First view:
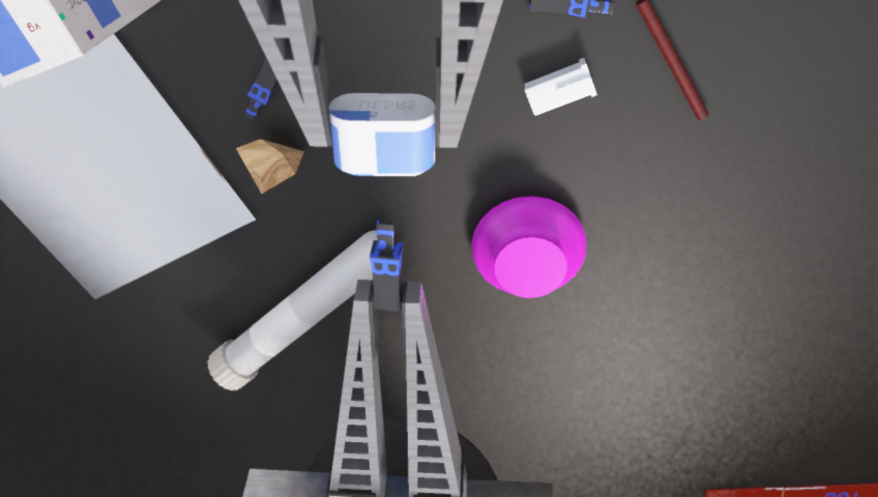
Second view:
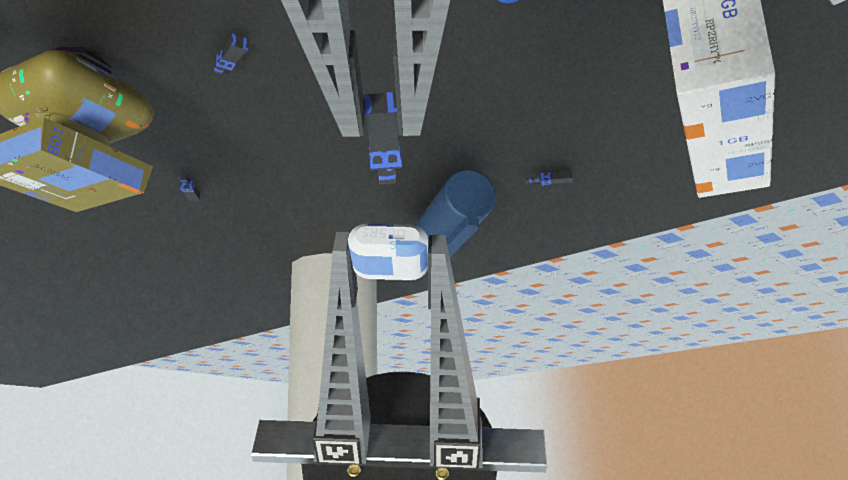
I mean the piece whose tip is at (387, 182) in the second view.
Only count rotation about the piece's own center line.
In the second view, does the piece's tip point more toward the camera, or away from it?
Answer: away
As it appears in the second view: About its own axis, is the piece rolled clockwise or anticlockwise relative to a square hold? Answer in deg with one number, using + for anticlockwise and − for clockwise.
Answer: +5
